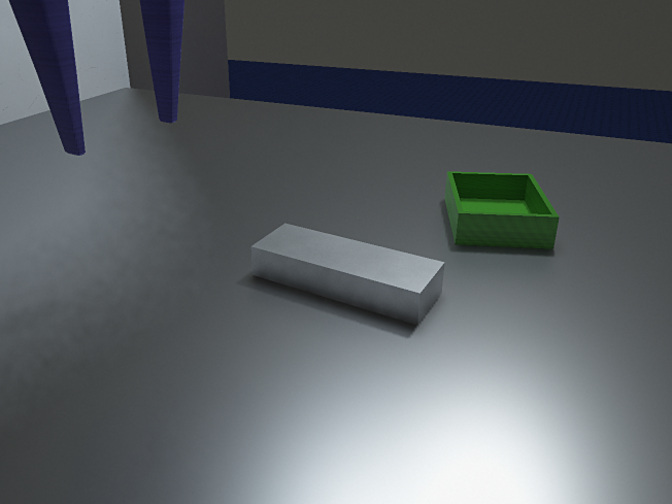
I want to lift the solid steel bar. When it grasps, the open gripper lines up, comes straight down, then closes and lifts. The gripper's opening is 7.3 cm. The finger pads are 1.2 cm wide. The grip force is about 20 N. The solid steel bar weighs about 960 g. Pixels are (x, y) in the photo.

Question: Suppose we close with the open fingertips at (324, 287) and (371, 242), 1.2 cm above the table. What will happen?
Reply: It's held firmly, and lifts cleanly.
